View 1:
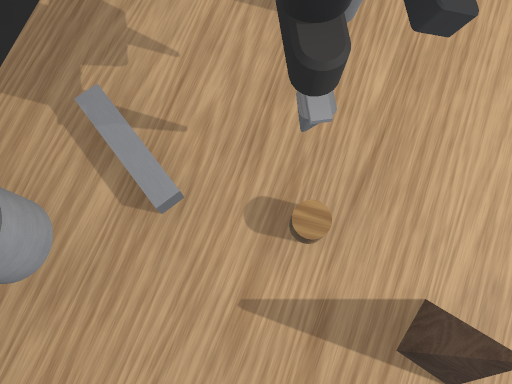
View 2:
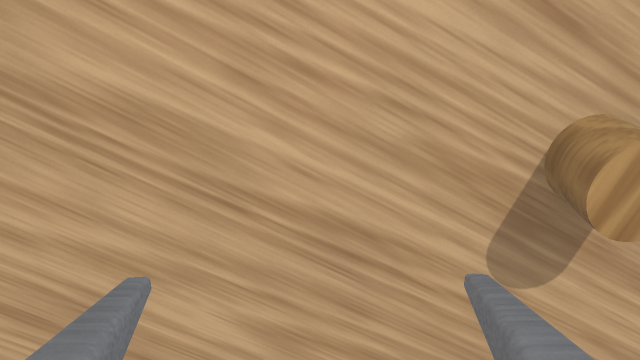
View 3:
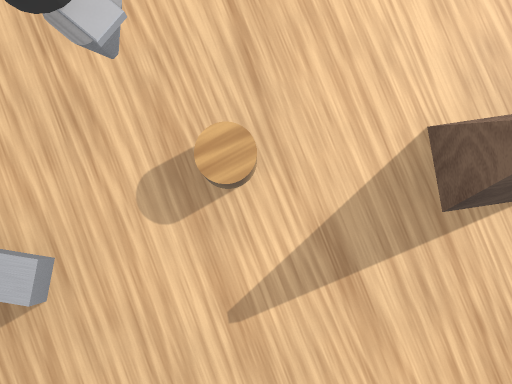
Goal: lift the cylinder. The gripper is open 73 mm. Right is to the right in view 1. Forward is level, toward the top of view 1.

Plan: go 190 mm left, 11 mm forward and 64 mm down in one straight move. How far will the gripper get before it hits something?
About 152 mm
